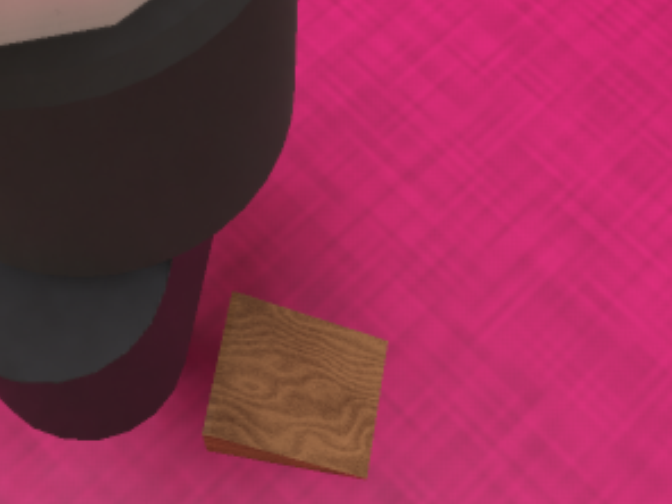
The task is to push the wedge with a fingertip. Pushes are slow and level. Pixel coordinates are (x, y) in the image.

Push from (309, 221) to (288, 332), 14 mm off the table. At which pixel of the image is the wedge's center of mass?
(278, 385)

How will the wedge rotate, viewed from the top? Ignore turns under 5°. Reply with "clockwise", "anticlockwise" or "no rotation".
no rotation
